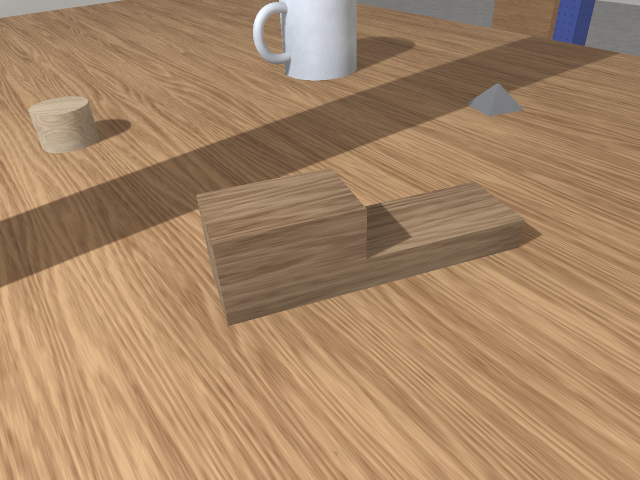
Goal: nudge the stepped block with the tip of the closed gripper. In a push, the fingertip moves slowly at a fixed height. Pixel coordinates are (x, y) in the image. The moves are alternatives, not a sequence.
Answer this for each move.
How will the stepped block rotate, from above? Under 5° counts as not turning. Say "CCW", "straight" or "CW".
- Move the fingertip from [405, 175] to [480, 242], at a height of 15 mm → CW
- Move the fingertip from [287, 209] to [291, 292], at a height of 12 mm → CCW
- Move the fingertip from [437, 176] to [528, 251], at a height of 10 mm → CW
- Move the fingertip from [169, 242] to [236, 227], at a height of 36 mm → straight
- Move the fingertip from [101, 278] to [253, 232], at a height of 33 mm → straight
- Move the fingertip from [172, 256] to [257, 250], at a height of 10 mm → straight
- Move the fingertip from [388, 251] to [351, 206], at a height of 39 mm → CCW
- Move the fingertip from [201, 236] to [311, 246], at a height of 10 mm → CCW
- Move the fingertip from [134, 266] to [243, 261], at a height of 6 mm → straight
